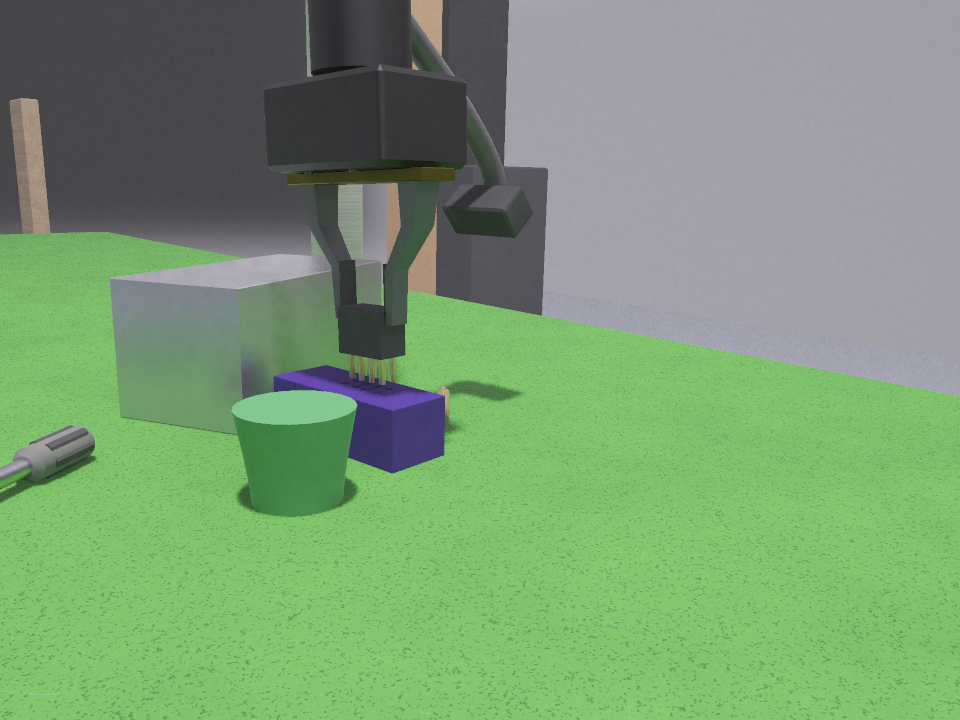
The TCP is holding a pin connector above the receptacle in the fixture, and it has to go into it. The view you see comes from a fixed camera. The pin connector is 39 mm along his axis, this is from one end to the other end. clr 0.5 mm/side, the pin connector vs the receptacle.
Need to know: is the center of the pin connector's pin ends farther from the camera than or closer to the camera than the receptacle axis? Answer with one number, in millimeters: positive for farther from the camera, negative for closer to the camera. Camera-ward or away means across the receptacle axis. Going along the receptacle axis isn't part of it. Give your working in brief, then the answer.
Lower end at (372, 379), receptacle at (366, 386)
Gap along the axis ≈ 2.6 mm
Pushed straight in, it lands at (372, 384)
Its miss has a component of 1.3 px farther from the camera
Scale that way ≈ 0.49 px/mm
Offset = 1.3 / 0.49 = 2.7 mm
So: 2.7

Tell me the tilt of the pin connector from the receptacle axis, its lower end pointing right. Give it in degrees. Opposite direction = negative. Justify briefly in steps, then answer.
Lower end at (372, 379)
30 mm back along its center line: (371, 323)
If it were straight, that would be at (372, 323)
The difference has a component of 1.6 px left
At about 1.95 px/mm, that's 1.6 / 1.95 = 0.8 mm
Its tail end leans asin(0.8 / 30) = 2° that way, so its lower end points right
So: 2

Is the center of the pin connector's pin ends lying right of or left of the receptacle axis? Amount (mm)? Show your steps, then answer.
Lower end at (372, 379), receptacle at (366, 386)
Gap along the axis ≈ 2.6 mm
Pushed straight in, it lands at (372, 384)
Its miss has a component of 6.6 px right
Scale that way ≈ 1.92 px/mm
Offset = 6.6 / 1.92 = 3.4 mm
So: 3.4 mm right

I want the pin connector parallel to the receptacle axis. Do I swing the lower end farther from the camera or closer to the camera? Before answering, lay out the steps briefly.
If it were straight, the pin connector would be seen about 76° from end-on
It's seen about 78° from end-on
Its tail end leans 78 - 76 = 2° farther from the camera, so its lower end points closer to the camera
So: farther

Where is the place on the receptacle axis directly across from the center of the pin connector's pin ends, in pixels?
(366, 381)
